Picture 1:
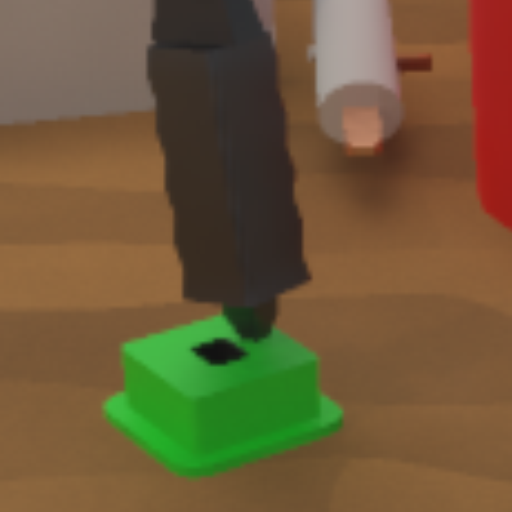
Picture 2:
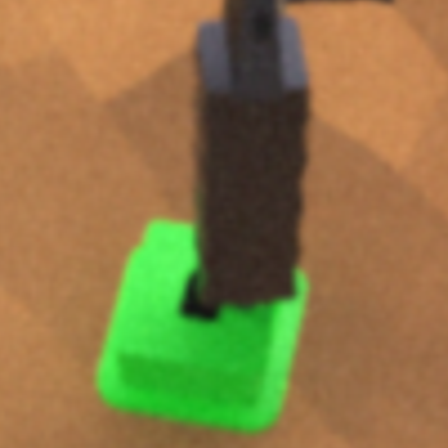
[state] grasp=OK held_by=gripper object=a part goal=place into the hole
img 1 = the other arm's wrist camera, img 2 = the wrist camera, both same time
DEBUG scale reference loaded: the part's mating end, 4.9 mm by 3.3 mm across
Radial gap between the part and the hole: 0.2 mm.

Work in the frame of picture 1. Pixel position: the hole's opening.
(219, 351)

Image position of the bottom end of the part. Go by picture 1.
(255, 337)

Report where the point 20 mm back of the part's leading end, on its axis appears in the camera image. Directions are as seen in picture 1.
(223, 137)

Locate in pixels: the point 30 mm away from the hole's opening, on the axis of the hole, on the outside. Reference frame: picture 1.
(197, 52)

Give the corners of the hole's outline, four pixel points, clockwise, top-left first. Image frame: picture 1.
(188, 348), (223, 337), (250, 355), (214, 366)

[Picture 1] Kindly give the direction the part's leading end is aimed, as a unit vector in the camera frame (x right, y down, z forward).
[0.10, 0.97, 0.20]

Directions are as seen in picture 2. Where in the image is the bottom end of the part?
(243, 301)

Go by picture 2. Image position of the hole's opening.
(203, 295)

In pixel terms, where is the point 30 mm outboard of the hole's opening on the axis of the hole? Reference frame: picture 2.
(202, 81)

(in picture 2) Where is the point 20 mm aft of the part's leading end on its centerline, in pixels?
(249, 141)

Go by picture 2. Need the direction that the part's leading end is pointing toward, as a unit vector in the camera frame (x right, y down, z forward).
[0.00, 0.64, 0.77]

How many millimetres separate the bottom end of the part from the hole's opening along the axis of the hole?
0.3 mm

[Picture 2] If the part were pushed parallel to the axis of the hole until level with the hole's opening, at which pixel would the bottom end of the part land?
(243, 303)

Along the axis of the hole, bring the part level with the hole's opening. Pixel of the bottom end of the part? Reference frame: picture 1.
(255, 341)

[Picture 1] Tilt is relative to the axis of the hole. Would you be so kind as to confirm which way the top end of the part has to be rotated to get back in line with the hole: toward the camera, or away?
Toward

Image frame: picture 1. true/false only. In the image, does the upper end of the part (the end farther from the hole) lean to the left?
true

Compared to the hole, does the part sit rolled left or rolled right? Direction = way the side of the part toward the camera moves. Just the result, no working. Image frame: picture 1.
right
